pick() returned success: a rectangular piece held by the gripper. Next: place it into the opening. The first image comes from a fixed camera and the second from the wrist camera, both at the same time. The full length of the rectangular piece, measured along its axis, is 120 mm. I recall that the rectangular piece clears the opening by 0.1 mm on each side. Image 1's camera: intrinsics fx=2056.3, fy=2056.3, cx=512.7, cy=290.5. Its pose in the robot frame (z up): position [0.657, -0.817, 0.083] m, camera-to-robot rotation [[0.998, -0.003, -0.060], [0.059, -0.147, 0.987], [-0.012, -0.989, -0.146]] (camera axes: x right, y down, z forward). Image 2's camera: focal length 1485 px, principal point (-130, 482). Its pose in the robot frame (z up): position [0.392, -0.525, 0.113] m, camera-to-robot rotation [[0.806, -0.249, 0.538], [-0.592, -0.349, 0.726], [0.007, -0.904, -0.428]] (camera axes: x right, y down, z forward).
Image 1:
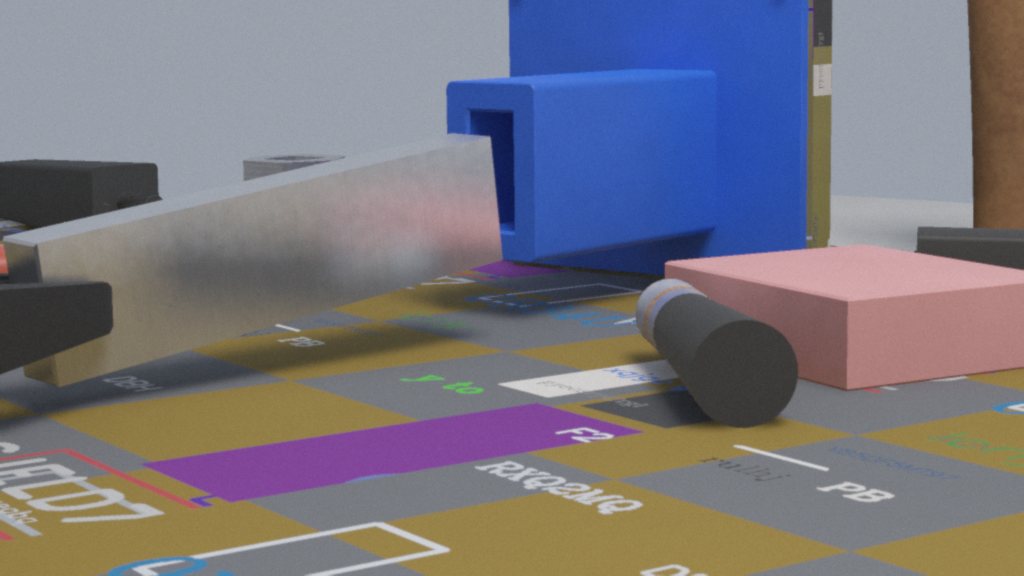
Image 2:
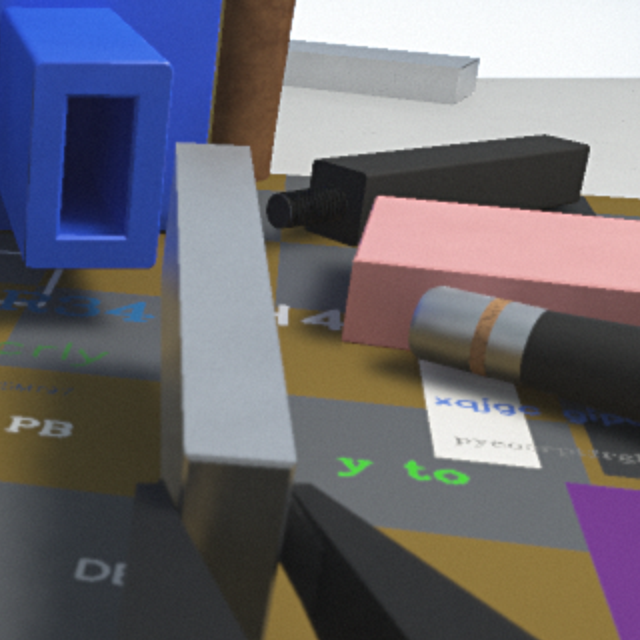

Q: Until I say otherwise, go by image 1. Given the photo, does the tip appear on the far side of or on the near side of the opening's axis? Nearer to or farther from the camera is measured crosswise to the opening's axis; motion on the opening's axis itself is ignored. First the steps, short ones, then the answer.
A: Image 1: tip at (479, 195), opening at (490, 171)
Image 2: tip at (203, 214), opening at (96, 168)
Let g be the gap along the axis, d the offset away from image 1's camera, and s the offset downward in image 1
s ≈ 5.7 mm
In image 1 it looks 3.3 mm out along the axis: 0.65 g + 0.76 d - 0.01 s = 3.3
In image 2 it looks 13.2 mm across the axis (right is positive): -0.9 d - 0.44 s = 13.2
Solving: g = 25.6 mm, d = -17.5 mm
So: near side
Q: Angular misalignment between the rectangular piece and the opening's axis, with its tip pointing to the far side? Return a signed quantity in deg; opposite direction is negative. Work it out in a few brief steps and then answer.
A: If it were straight, the rectangular piece would be seen about 41° from end-on
It's seen about 52° from end-on
Its tail end leans 52 - 41 = 11° to the far side, so its tip points to the near side
So: -11
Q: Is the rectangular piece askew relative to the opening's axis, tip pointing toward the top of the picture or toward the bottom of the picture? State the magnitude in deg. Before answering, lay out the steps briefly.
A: Tip at (479, 195)
50 mm back along its center line: (309, 239)
If it were straight, that would be at (332, 215)
The difference has a component of 21.7 px toward the bottom of the picture
At about 4.51 px/mm, that's 21.7 / 4.51 = 4.8 mm
Its tail end leans asin(4.8 / 50) = 6° that way, so its tip points toward the top of the picture
So: up, 6 degrees
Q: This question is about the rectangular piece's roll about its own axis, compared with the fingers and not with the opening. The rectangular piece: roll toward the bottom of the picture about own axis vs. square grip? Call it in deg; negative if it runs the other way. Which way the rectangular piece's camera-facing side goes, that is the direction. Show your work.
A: Across its tip, its midline runs from (473, 137) to (485, 253)
Square in the fingers, that would run from (473, 137) to (484, 253)
So it's rolled about 1° toward the top of the picture
So: -1
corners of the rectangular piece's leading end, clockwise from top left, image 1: (455, 135), (490, 138), (502, 256), (468, 251)
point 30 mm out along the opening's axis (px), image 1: (410, 180)
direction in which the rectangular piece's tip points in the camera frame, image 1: [0.75, -0.22, 0.62]
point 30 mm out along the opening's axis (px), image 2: (118, 204)
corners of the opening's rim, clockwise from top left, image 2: (68, 98), (135, 98), (124, 236), (59, 236)
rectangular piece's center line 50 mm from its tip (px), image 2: (210, 324)
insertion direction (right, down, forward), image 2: [-0.01, -0.43, 0.90]
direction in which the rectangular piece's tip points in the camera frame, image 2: [0.16, -0.53, 0.83]
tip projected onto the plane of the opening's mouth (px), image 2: (178, 183)
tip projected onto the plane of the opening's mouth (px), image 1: (546, 187)
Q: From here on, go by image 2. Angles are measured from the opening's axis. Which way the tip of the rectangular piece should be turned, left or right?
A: It should be turned to the left.
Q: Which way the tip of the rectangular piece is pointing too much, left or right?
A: It points too much to the right.
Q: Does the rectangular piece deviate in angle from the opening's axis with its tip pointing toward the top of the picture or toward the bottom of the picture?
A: up
